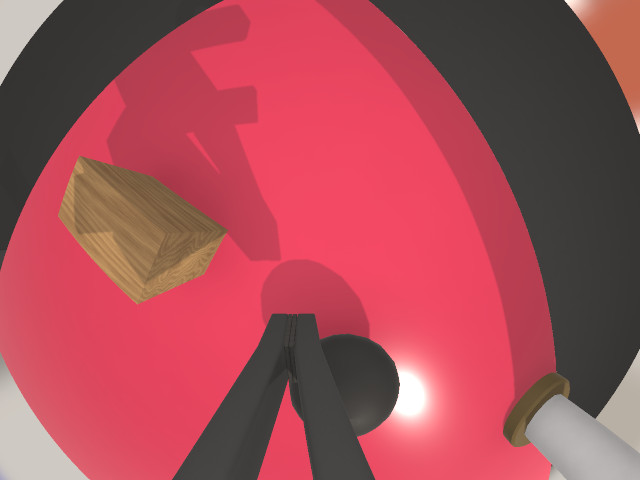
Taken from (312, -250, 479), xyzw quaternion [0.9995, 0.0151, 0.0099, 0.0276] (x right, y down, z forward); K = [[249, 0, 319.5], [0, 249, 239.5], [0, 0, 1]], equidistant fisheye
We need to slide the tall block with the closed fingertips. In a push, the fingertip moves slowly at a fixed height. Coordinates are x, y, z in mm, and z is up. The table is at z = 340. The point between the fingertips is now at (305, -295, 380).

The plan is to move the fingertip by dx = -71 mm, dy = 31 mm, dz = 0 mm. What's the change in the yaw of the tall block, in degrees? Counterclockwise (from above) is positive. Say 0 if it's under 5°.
-9

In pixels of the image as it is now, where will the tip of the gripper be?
(147, 252)

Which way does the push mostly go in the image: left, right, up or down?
left

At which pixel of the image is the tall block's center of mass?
(143, 222)

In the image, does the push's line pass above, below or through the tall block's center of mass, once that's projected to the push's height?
Below it
